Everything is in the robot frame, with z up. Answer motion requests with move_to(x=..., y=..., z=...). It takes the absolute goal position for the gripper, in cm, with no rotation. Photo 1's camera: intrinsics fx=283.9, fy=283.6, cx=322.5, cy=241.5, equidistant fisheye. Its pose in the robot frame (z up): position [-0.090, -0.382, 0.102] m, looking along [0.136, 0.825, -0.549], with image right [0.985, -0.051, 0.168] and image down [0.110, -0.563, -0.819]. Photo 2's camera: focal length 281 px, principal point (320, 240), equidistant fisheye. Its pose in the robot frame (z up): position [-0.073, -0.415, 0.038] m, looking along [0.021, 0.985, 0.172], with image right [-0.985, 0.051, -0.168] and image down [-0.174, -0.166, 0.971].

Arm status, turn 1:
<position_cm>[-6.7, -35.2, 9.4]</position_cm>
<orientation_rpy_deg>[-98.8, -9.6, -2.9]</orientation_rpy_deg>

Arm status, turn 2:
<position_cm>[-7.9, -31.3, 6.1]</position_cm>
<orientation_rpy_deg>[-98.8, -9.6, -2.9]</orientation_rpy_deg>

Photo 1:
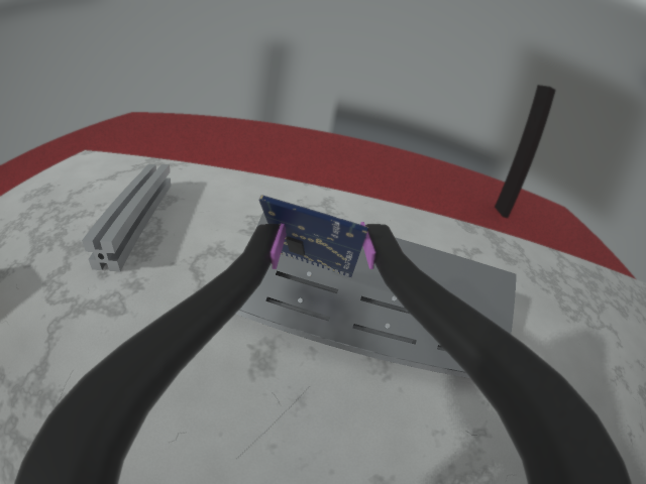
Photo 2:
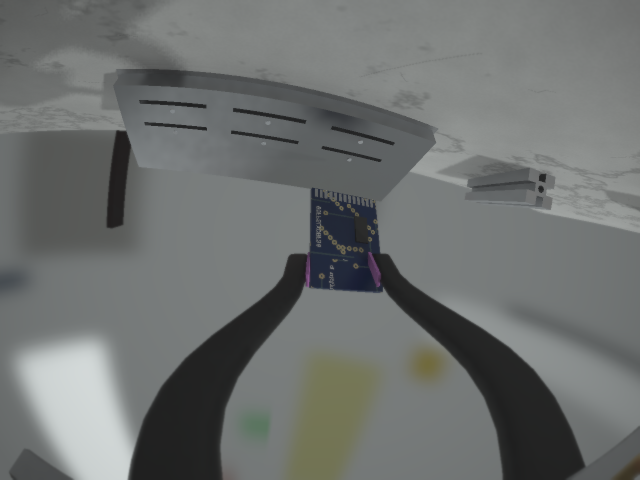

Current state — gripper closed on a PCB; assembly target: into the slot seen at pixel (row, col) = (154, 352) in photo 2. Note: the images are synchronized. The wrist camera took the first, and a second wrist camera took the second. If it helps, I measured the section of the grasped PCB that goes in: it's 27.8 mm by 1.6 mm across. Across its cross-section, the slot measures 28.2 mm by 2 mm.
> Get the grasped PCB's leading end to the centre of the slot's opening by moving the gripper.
move_to(x=-8.0, y=-30.3, z=4.3)
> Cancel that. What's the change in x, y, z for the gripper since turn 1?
[-1.2, 3.9, -3.3]
